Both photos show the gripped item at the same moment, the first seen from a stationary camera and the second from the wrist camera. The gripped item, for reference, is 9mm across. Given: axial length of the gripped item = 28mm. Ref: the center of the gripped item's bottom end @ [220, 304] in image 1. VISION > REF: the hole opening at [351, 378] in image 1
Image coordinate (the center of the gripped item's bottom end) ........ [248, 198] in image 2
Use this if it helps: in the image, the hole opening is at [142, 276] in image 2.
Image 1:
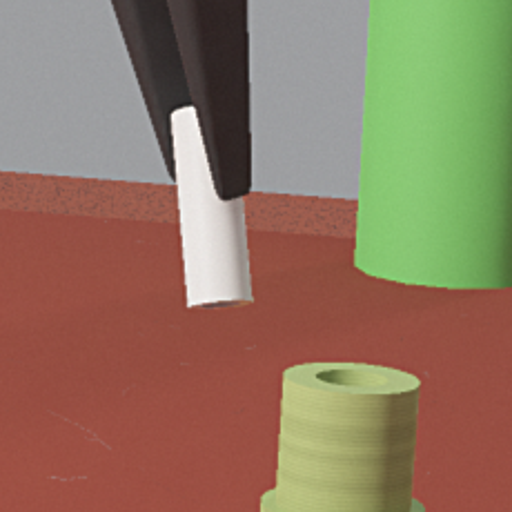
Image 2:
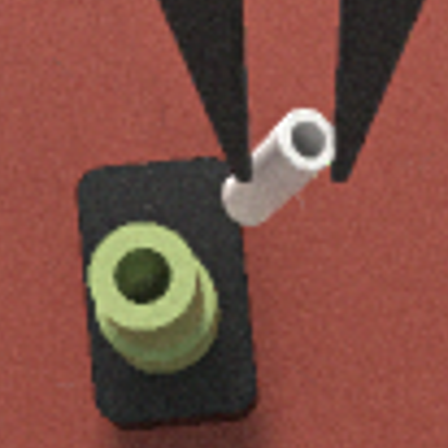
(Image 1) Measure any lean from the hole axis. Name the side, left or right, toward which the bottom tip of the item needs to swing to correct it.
left

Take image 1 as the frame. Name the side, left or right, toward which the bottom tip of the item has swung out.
right

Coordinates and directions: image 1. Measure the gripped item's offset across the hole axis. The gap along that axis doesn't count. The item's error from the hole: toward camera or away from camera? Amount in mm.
Away from camera, 10.8 mm.

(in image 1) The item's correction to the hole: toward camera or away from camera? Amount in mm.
Toward camera, 10.8 mm.

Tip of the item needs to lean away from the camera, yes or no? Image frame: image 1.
Yes

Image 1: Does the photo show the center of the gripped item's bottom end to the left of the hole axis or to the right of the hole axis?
Left

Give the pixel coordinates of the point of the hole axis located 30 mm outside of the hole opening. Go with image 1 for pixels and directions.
[366, 161]

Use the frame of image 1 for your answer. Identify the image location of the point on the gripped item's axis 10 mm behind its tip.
[214, 234]

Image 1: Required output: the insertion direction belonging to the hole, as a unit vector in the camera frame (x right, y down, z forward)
[-0.06, 0.98, 0.17]

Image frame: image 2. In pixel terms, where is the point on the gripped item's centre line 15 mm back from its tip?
[278, 169]

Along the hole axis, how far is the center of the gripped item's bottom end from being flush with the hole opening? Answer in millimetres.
6.8 mm

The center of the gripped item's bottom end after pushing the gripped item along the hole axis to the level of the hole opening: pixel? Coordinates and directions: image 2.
[249, 212]

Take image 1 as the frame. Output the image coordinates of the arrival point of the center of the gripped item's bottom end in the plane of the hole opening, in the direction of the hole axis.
[217, 352]
